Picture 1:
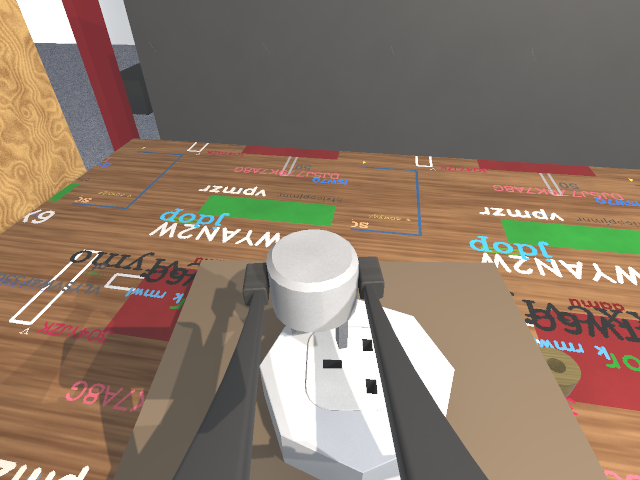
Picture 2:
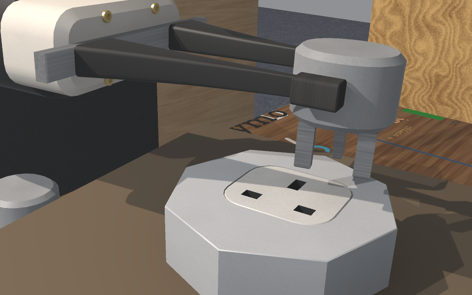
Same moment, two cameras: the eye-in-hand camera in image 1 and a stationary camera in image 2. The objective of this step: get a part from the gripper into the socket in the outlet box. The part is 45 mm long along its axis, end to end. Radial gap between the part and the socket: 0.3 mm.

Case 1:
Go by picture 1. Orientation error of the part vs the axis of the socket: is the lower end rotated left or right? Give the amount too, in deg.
2 degrees right
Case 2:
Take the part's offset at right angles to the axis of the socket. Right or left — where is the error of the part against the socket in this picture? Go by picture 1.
Left
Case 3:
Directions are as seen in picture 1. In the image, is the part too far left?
Yes
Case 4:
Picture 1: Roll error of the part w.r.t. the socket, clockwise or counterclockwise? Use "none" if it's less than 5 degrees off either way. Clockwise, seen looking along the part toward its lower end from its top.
counterclockwise
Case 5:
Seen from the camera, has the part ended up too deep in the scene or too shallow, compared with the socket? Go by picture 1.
Too deep
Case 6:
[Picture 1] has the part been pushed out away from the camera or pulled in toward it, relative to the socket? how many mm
pushed out away from the camera, 11.6 mm
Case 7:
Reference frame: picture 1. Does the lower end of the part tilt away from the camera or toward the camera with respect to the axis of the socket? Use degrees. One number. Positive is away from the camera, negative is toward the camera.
-1
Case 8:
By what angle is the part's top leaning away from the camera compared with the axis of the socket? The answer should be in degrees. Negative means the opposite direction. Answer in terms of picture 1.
+1
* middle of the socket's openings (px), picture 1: (348, 364)
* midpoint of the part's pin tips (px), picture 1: (315, 328)
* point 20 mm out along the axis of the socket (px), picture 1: (350, 336)
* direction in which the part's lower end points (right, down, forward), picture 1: [0.04, 0.81, 0.59]
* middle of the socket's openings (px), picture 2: (288, 192)
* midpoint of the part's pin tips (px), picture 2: (335, 162)
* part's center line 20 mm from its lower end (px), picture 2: (341, 113)
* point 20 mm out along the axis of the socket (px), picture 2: (292, 144)
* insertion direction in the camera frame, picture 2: [-0.03, 0.92, 0.39]
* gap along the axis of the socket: 10.1 mm
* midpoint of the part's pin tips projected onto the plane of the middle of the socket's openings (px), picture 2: (332, 185)
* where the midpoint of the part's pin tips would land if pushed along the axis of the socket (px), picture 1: (316, 342)
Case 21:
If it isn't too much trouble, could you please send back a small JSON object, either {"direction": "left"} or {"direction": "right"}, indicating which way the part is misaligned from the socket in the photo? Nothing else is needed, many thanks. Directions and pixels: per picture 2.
{"direction": "right"}
